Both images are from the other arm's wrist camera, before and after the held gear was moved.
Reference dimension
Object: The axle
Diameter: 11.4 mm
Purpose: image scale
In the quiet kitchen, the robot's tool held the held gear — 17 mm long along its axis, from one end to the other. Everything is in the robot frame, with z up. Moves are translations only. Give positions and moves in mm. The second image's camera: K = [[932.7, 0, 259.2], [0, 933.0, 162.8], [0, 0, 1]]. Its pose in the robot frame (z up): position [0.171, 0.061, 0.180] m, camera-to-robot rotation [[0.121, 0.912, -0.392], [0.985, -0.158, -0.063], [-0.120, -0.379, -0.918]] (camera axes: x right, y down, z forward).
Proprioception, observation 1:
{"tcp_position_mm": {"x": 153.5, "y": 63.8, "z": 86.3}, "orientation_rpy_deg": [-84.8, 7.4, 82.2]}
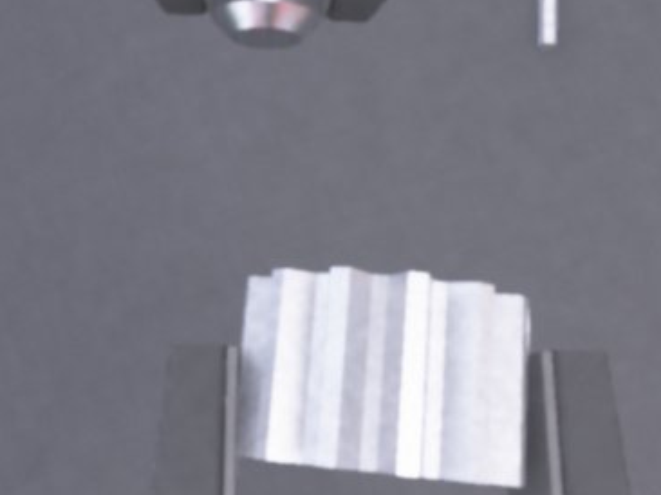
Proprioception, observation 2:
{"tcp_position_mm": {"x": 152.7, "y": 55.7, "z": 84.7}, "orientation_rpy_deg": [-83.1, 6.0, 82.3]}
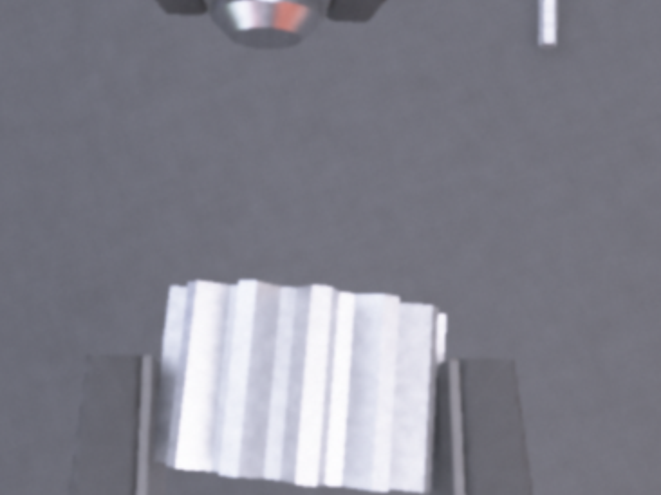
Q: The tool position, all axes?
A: {"x": 152.7, "y": 55.7, "z": 84.7}
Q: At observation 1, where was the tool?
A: {"x": 153.5, "y": 63.8, "z": 86.3}
